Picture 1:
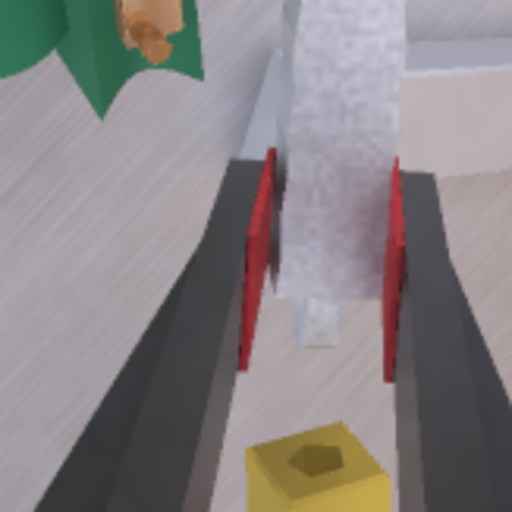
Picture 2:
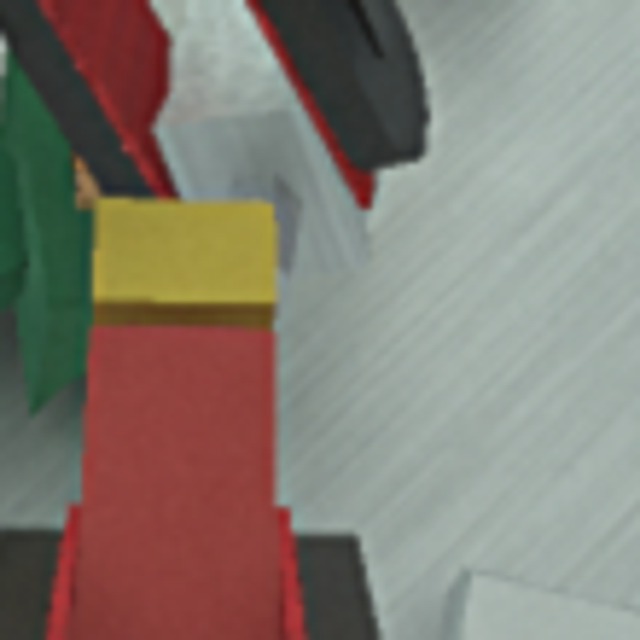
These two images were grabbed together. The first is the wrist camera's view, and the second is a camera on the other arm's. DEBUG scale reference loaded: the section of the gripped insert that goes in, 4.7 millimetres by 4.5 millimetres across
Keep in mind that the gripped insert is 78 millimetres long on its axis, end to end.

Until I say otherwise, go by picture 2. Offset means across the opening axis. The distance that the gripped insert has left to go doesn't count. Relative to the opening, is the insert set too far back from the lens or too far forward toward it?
Too far back from the lens, 9 mm.
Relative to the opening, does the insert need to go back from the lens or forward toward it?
Forward toward the lens, 9 mm.
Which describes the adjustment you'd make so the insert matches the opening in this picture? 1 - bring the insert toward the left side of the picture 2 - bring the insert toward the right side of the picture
1
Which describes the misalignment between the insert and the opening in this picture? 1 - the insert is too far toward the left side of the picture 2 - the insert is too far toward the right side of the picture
2
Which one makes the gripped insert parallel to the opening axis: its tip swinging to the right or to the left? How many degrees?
right, 7°
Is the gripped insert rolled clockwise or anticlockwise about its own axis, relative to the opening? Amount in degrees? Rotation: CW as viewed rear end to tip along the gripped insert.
clockwise, 18°
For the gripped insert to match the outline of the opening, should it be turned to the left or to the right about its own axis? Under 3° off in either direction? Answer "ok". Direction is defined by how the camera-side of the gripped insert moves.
right
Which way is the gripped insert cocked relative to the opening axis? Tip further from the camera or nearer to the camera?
nearer
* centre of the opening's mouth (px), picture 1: (317, 459)
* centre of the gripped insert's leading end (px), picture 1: (317, 340)
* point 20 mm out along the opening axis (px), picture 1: (313, 250)
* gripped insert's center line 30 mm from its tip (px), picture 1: (341, 30)
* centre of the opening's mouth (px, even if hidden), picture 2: (184, 257)
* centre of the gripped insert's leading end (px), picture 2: (250, 275)
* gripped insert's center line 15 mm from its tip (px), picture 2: (278, 110)
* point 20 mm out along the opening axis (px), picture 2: (190, 15)
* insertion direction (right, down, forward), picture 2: [0.00, 0.63, -0.77]
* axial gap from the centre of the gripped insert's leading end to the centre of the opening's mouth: 6 mm
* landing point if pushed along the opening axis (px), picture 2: (250, 358)
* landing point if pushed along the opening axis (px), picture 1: (318, 402)
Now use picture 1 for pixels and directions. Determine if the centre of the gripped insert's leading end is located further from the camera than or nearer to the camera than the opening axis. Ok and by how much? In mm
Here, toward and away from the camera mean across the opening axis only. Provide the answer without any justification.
further, 10 mm
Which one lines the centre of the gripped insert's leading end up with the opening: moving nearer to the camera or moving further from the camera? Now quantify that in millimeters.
nearer, 10 mm
